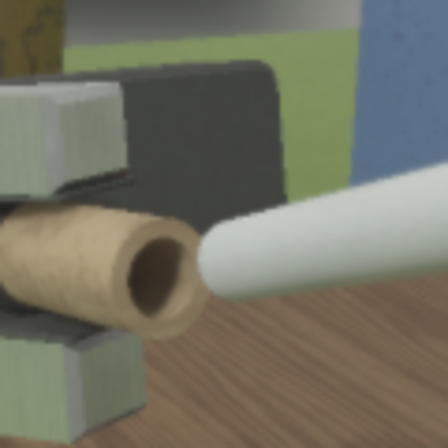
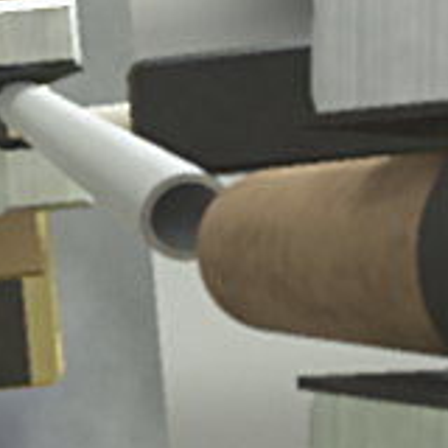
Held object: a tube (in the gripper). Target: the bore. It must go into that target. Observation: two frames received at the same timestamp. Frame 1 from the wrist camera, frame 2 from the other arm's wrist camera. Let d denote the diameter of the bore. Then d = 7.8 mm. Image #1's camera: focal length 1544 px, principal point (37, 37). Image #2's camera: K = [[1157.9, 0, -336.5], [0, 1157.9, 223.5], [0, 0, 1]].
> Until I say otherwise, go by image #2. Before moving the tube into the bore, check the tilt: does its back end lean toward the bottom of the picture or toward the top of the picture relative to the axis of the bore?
Up
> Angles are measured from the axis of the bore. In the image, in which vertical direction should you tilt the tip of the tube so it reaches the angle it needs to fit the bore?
Up
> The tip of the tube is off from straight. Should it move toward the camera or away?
away
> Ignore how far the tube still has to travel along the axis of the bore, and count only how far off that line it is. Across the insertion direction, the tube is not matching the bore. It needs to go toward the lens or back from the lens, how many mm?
Back from the lens, 1.4 mm.
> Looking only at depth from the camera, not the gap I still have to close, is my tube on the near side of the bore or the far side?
It's on the near side.
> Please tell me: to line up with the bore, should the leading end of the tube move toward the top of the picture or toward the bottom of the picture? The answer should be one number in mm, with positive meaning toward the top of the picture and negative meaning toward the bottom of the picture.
-2.6
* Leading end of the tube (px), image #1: (235, 261)
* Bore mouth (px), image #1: (162, 278)
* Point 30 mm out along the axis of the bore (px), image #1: (374, 324)
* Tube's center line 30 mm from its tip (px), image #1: (410, 225)
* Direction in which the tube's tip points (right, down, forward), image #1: [-0.30, 0.22, 0.93]
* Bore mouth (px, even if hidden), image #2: (276, 251)
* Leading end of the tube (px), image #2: (188, 217)
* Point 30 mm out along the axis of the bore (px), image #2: (103, 248)
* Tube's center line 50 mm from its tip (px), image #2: (67, 136)
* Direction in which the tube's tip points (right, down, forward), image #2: [-0.15, 0.20, -0.97]
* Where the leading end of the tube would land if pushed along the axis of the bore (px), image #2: (257, 214)
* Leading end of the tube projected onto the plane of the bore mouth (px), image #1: (172, 249)
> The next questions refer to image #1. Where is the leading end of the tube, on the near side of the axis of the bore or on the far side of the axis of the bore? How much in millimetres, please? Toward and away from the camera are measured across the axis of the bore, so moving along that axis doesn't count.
Far side, 0.5 mm
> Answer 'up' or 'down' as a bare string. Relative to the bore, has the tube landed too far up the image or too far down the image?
up
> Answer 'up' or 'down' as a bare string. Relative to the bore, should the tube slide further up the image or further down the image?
down
